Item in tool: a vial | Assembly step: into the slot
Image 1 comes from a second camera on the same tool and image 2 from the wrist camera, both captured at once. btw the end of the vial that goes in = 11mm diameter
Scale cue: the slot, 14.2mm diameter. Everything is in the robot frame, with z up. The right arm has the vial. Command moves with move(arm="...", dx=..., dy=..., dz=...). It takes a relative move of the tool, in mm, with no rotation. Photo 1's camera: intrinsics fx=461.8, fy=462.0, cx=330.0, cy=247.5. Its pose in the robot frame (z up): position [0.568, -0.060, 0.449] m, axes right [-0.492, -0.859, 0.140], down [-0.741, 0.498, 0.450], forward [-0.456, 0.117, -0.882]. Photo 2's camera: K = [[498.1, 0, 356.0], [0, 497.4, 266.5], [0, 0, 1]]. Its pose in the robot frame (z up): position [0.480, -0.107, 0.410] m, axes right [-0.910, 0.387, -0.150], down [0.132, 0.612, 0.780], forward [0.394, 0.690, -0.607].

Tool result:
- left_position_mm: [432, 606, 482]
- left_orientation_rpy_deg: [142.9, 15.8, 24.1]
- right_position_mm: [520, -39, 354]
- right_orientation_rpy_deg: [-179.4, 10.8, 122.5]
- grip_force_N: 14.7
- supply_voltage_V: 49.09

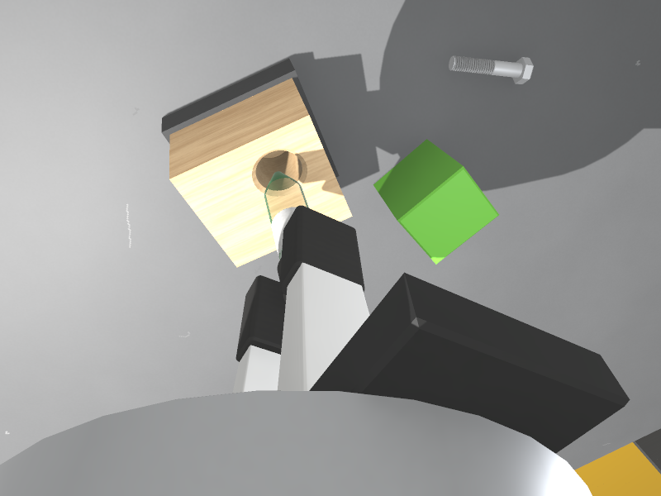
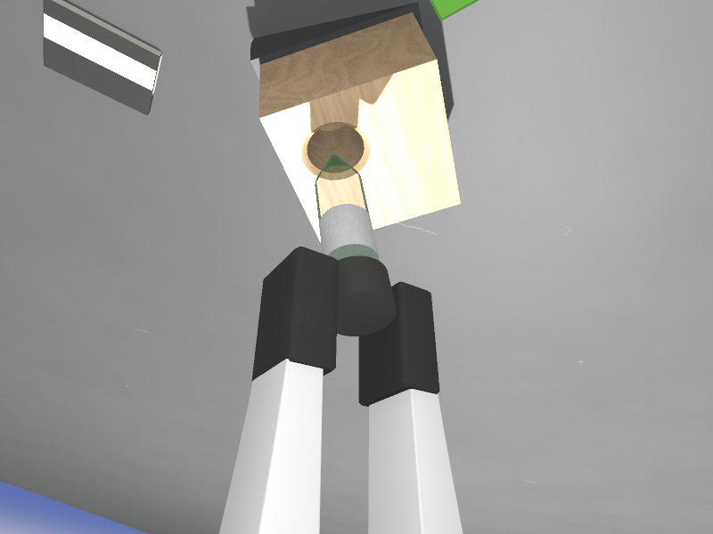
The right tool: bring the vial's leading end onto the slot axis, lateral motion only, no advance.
move(arm="right", dx=-1, dy=0, dz=0)

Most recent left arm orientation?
[142.9, 15.8, 24.1]
